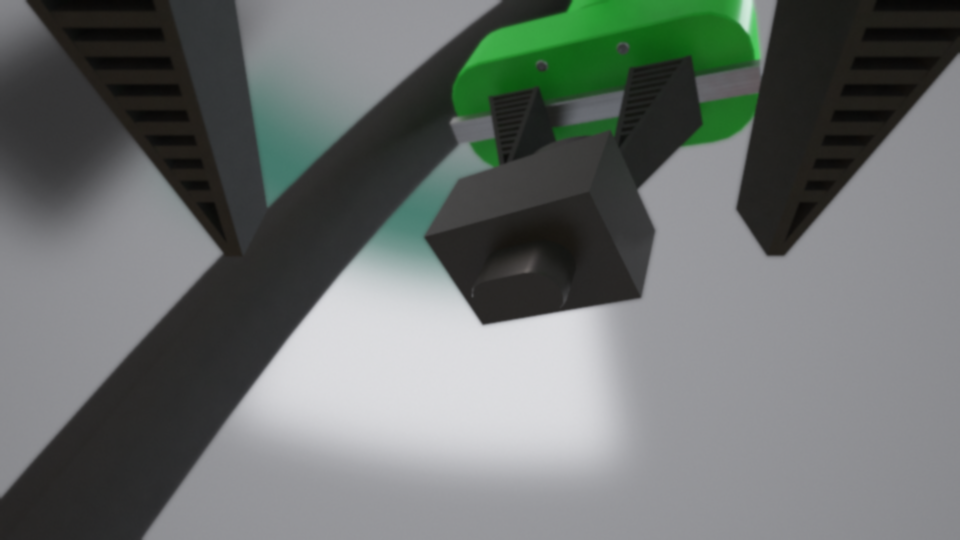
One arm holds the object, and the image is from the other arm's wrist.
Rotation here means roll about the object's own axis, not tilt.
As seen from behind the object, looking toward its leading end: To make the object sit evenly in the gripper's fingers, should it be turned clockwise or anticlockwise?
anticlockwise

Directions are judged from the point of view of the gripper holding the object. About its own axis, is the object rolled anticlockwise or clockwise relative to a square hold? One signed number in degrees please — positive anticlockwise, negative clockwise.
-9

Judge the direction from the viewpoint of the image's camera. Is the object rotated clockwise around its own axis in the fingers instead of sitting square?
no
